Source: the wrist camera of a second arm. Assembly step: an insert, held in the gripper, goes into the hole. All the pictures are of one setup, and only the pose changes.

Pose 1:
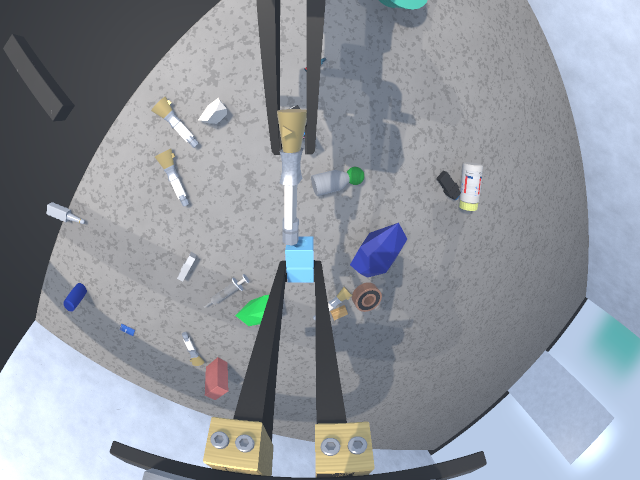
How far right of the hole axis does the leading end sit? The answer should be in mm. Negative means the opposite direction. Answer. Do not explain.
-5.2
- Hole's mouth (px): [299, 243]
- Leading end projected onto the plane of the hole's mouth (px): [290, 245]

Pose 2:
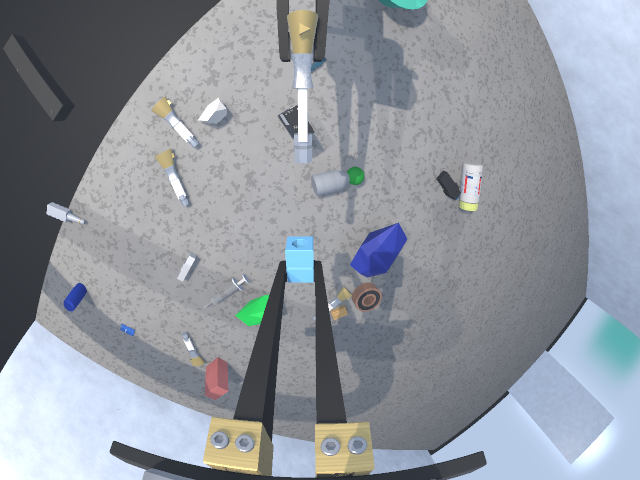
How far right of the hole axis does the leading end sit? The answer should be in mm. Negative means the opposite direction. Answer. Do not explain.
+2.9
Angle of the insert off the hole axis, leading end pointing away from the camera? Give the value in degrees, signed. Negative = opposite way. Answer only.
0
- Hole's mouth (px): [299, 243]
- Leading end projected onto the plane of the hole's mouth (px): [304, 245]

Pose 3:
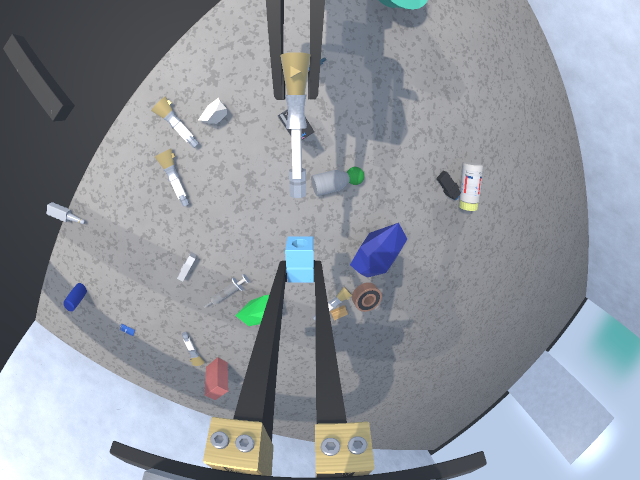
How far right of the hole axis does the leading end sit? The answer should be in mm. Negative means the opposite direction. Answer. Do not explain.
0.0
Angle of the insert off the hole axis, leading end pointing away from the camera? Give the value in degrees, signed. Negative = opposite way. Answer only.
0
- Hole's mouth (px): [299, 243]
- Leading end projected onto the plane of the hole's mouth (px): [299, 243]

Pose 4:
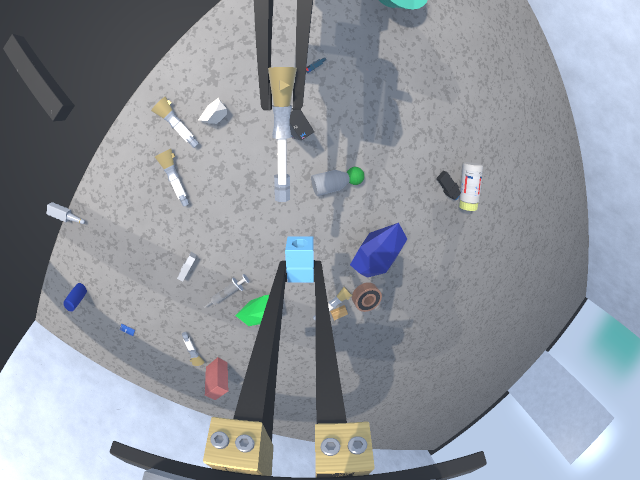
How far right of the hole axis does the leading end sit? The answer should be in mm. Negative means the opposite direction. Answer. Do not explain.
-8.6
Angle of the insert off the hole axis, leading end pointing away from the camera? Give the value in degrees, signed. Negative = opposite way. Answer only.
+2
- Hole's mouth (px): [299, 243]
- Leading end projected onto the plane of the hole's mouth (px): [284, 236]

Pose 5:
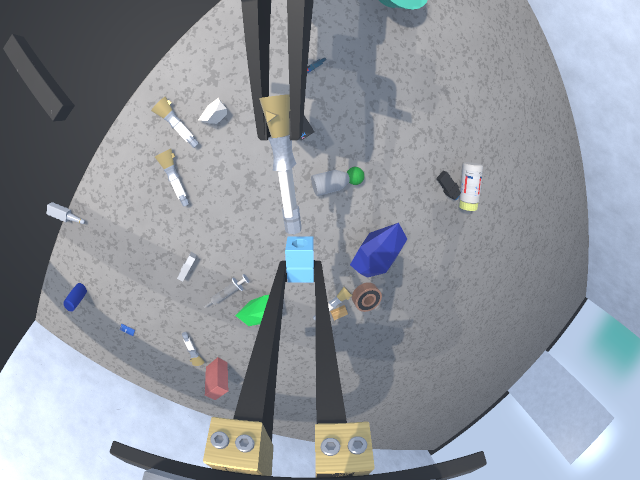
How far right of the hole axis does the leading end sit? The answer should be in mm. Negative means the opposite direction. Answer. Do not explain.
-3.1
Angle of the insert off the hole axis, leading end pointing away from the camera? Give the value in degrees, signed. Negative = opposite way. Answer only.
-2
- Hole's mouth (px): [299, 243]
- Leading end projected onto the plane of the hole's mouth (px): [294, 246]

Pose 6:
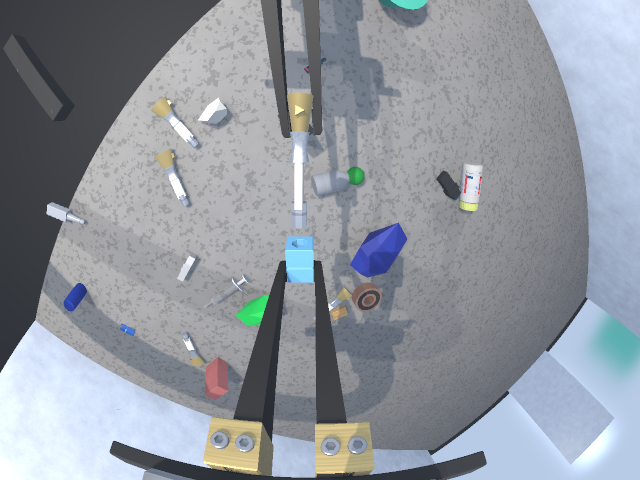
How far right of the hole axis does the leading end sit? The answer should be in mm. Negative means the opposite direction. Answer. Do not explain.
+0.1
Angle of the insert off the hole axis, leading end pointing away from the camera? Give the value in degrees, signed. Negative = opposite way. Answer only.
-10
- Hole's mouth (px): [299, 243]
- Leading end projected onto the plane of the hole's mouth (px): [299, 241]

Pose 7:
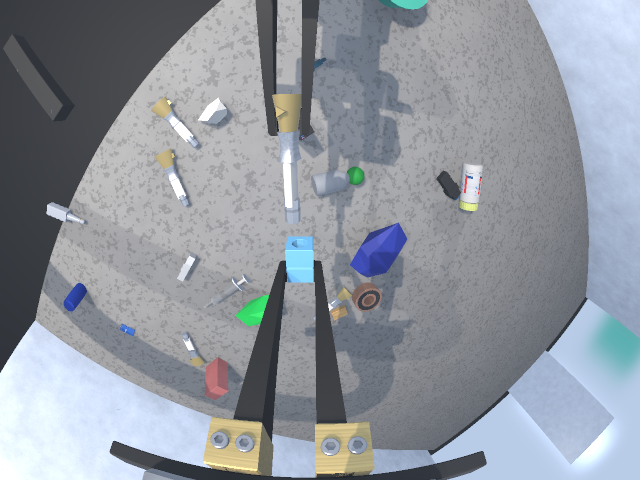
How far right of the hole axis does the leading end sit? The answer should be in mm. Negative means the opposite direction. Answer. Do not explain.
-3.4
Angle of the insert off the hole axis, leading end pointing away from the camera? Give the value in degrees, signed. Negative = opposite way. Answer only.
-3
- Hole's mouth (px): [299, 243]
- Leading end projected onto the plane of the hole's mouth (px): [293, 236]

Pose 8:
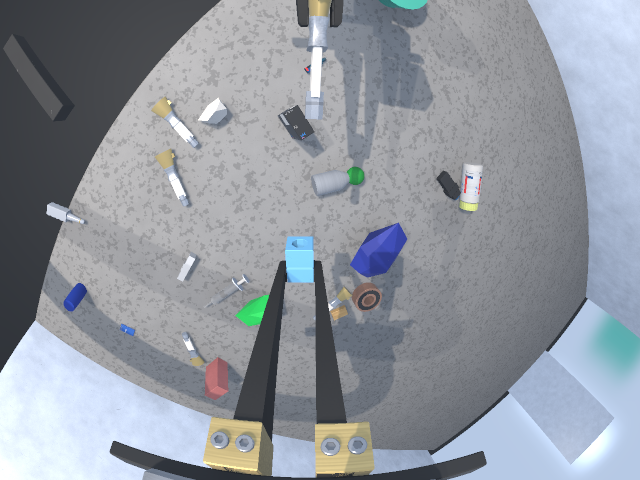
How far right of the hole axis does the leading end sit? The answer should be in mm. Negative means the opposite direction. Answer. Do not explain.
+8.3
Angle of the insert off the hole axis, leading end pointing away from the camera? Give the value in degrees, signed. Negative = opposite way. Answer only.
-5
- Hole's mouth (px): [299, 243]
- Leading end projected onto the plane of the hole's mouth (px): [313, 239]
